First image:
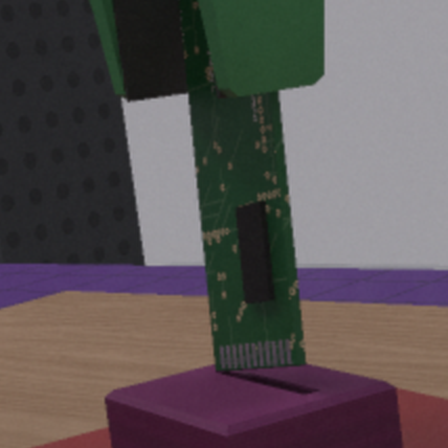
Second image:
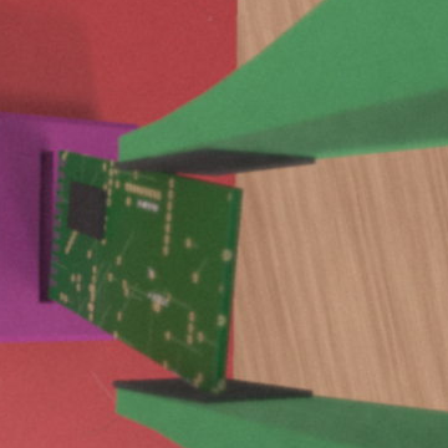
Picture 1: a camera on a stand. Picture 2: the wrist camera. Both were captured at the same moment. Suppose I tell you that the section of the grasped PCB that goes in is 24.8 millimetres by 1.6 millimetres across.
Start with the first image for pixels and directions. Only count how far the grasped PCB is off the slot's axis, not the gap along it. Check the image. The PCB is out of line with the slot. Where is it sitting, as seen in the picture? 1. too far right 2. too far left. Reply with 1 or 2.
2
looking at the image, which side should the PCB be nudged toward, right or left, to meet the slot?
right
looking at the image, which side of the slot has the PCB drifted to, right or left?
left
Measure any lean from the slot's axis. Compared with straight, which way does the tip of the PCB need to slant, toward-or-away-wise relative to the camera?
Away from the camera
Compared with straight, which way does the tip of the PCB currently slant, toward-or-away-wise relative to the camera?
Toward the camera
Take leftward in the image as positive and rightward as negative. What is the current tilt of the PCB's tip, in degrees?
2°
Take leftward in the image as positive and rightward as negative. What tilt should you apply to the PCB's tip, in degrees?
-2°
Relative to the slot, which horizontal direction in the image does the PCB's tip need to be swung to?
Right
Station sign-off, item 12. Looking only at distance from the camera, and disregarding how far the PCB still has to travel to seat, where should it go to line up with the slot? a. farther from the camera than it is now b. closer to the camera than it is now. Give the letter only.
a
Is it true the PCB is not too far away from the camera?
Yes
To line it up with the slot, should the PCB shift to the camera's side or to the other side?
the other side
